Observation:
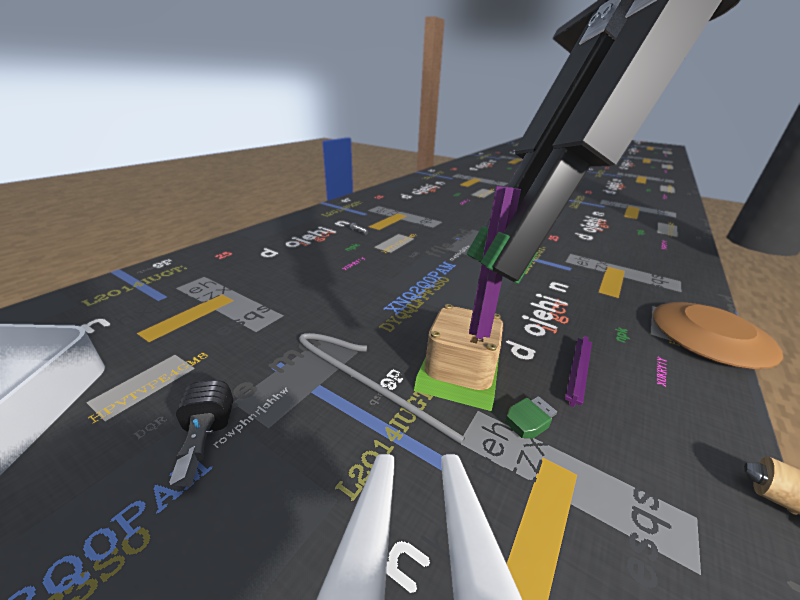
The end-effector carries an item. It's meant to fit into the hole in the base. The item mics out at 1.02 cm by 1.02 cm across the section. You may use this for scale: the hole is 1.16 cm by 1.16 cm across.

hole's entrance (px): (474,338)
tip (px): (479,335)
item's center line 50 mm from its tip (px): (499,232)
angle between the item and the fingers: 22°
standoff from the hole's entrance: 27.5 mm
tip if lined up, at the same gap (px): (481,299)
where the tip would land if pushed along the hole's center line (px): (470,380)

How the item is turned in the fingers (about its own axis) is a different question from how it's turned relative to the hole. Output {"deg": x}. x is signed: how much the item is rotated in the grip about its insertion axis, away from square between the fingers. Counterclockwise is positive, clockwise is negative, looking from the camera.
{"deg": -18}

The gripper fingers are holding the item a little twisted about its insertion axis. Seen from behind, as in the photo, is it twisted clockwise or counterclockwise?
Clockwise

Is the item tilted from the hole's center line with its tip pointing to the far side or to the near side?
near side

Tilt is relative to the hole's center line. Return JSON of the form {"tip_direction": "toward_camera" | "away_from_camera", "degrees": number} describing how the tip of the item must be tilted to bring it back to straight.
{"tip_direction": "away_from_camera", "degrees": 7}

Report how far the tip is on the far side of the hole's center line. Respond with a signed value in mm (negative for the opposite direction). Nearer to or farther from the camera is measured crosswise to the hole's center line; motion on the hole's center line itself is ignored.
-45.0

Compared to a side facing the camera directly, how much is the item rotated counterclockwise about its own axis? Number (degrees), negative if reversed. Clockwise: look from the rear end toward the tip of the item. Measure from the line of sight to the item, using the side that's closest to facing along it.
6
